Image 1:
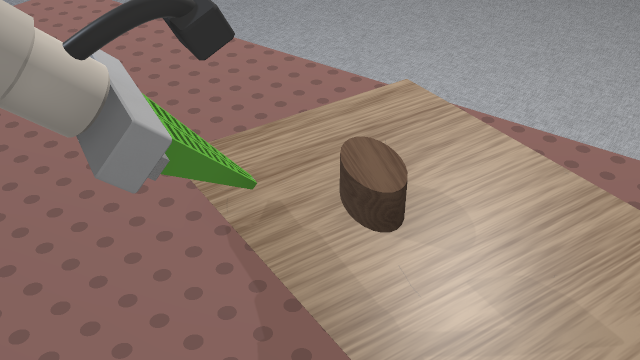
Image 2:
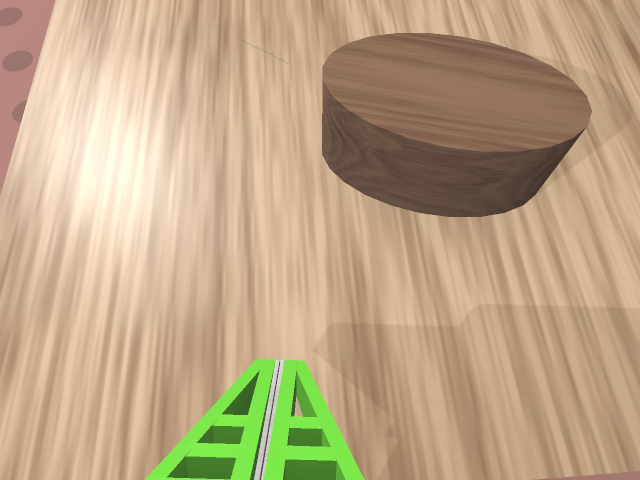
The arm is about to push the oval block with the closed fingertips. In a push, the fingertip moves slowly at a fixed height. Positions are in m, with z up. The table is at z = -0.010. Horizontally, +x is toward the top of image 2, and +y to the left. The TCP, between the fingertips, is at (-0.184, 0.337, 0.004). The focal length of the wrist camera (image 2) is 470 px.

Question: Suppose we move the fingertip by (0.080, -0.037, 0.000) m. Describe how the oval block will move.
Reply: It slides, and turns clockwise by about 25° (seen from above).

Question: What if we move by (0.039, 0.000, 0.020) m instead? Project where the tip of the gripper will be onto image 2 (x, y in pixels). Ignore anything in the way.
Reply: (280, 190)

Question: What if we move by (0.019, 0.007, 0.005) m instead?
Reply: (254, 287)

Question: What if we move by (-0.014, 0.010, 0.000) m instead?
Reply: (236, 433)
